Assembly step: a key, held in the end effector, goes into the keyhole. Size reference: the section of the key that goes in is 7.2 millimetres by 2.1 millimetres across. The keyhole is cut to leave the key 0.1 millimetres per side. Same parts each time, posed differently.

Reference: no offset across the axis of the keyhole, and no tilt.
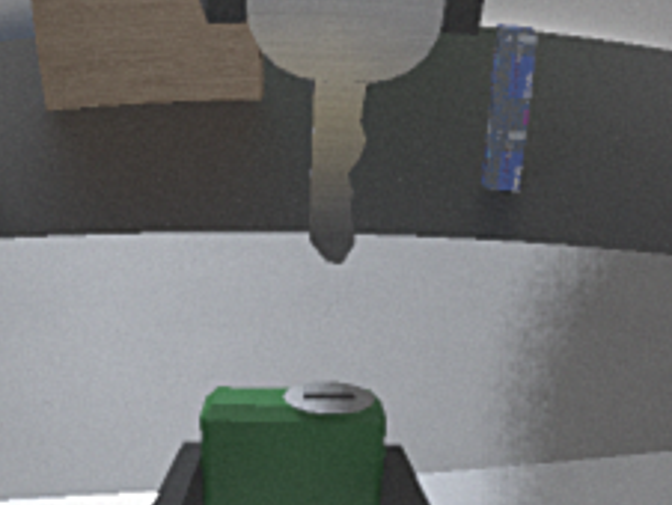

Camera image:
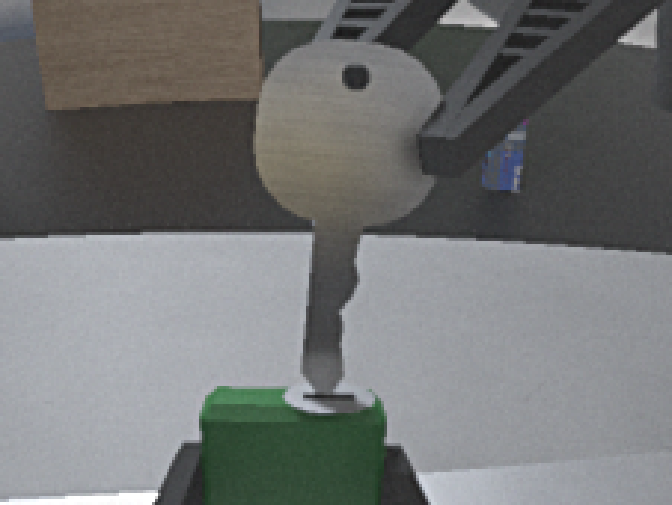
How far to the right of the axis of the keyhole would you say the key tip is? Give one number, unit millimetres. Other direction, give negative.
-1
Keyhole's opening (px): (329, 396)

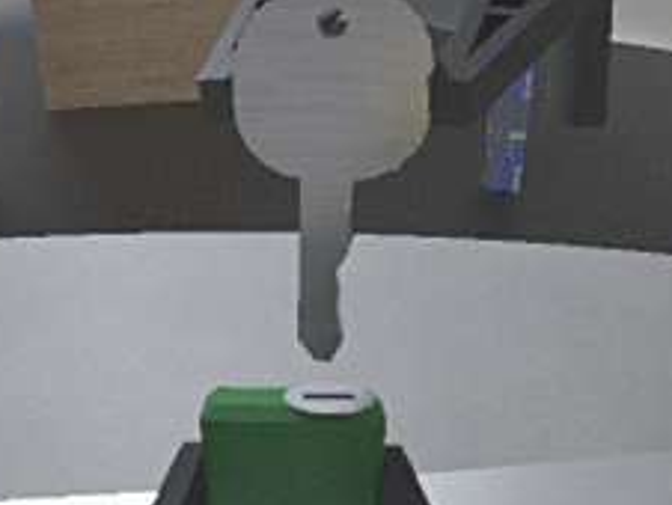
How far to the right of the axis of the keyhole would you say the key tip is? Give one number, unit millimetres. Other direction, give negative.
-1
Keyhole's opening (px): (329, 396)

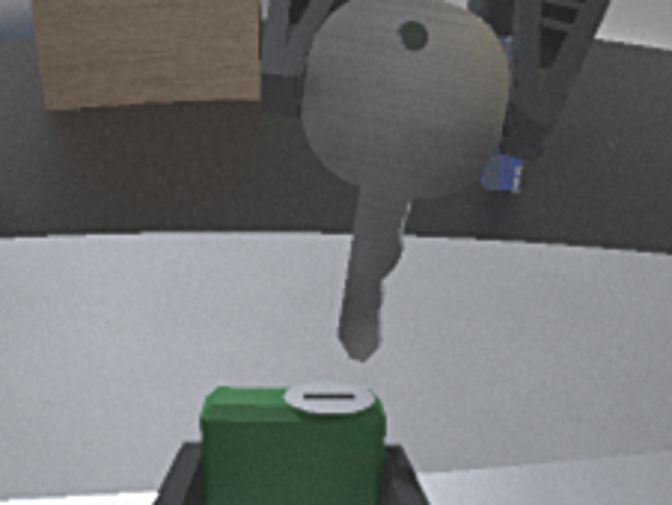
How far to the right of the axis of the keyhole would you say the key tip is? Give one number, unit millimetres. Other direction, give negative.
4
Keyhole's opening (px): (329, 396)

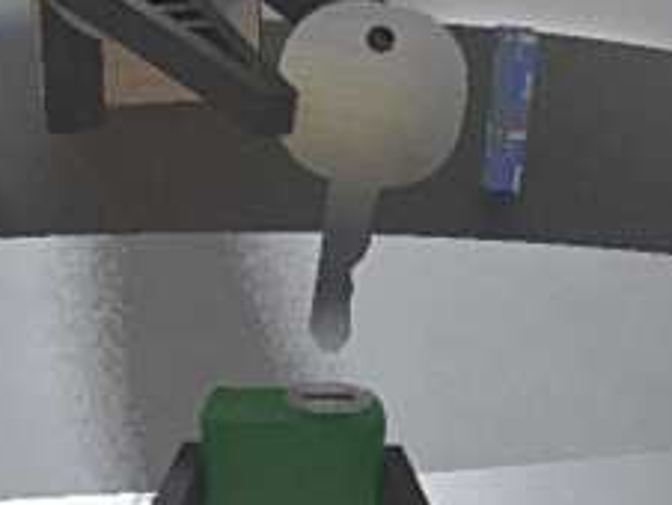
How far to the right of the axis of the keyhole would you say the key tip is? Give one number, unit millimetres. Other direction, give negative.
0
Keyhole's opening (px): (329, 396)

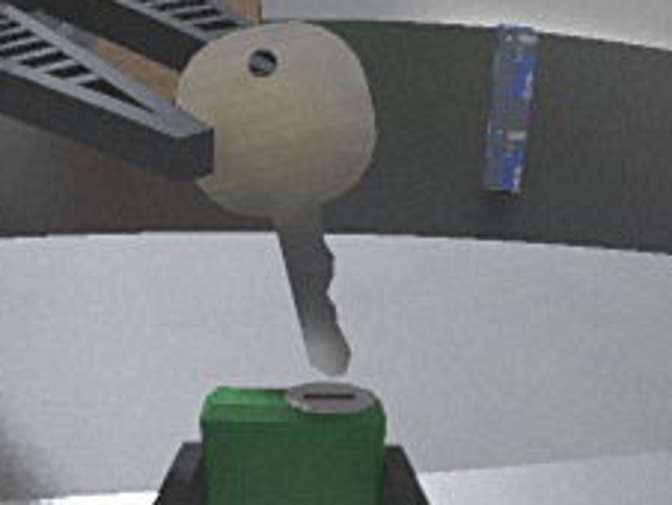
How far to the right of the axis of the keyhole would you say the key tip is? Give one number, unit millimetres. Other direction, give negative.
1
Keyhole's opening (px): (329, 396)

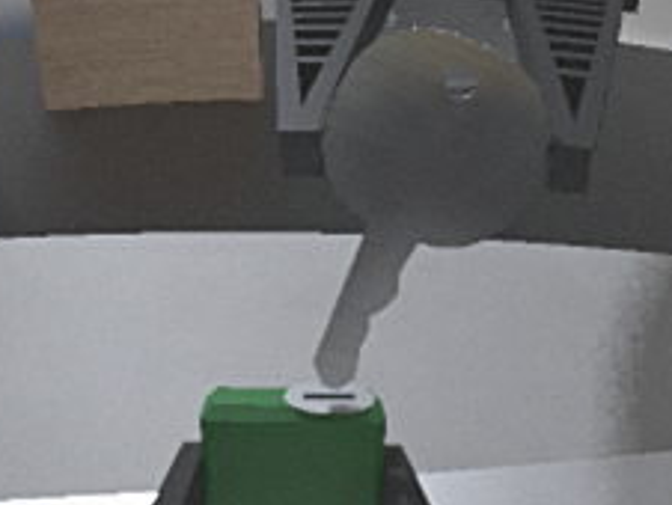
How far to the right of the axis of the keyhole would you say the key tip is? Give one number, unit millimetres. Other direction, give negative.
0
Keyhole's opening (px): (329, 396)
